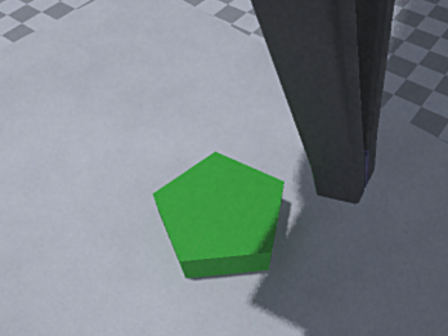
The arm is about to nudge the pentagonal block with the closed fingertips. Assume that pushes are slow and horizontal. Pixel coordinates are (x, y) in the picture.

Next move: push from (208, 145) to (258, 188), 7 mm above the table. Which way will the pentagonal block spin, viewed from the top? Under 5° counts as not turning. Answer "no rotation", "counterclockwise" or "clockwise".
clockwise
